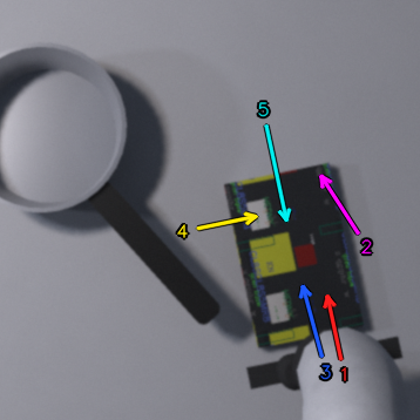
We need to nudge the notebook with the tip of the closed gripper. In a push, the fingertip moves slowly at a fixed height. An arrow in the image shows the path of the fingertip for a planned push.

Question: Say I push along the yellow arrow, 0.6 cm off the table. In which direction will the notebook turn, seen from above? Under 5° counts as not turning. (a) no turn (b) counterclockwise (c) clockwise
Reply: c
